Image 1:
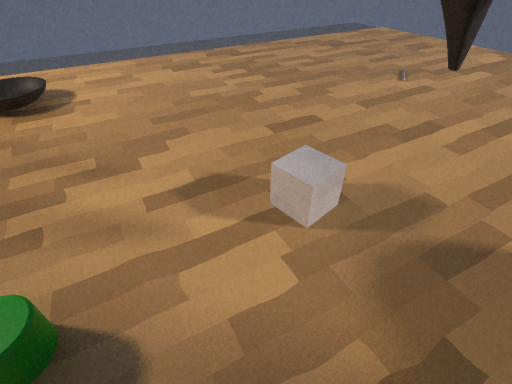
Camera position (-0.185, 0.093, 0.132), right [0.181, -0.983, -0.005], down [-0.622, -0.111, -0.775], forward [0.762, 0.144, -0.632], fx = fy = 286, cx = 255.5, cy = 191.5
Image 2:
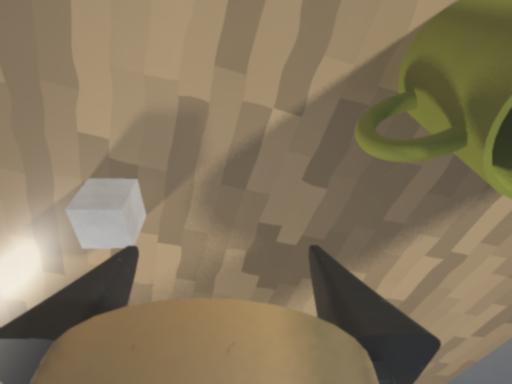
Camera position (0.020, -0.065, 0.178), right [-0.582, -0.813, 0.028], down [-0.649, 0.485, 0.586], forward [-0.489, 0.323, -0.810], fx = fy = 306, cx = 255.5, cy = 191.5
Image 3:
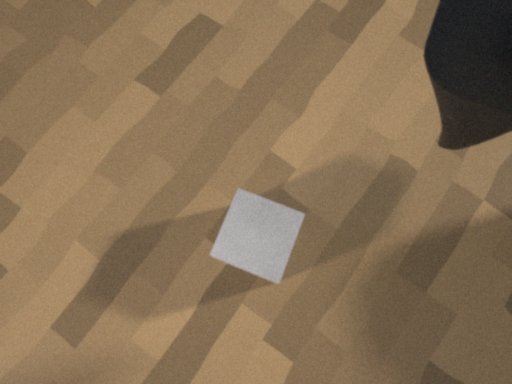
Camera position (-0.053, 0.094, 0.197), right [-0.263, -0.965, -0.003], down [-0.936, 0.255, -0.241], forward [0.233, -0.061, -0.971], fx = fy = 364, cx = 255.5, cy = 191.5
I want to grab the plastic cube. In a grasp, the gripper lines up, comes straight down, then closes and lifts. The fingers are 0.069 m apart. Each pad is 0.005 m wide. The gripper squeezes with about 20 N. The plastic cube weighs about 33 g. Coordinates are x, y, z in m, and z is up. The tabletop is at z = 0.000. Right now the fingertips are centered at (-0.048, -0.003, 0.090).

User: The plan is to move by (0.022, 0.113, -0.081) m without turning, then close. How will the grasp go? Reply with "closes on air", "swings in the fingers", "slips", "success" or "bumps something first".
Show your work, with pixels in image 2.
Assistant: Open fingertips: (36, 214) and (136, 214)
Their height above the table: 0.009 m
Way in: a finger hits the plastic cube at (126, 240).
Answer: bumps something first

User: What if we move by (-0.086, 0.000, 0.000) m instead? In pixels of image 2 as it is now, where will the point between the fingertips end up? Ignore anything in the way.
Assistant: (324, 337)

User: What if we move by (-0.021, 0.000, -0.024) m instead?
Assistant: (253, 238)

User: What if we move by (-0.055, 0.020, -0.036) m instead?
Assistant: (259, 270)
